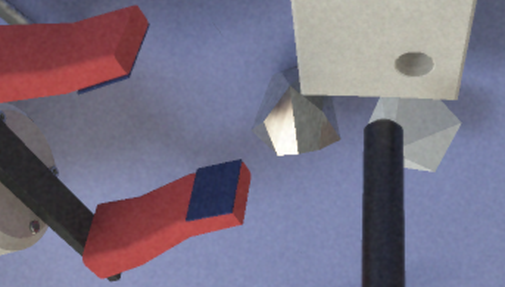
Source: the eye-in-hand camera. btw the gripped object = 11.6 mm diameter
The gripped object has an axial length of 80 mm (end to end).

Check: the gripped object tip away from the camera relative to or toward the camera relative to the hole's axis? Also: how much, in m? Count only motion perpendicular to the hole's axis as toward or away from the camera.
Away, 0.0025 m
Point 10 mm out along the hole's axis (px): (414, 90)
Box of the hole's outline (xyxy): [395, 52, 434, 77]
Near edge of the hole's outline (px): (415, 52)
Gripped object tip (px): (383, 126)
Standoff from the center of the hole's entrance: 0.0218 m
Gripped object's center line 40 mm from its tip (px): (383, 250)
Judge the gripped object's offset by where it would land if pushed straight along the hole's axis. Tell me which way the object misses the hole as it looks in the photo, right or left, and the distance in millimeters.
Left, 9.0 millimeters
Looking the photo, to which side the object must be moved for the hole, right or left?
Right
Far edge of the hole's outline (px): (414, 77)
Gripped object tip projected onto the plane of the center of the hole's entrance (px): (385, 70)
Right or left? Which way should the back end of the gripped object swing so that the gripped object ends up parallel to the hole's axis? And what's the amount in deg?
Left, 1 deg
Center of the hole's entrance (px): (414, 65)
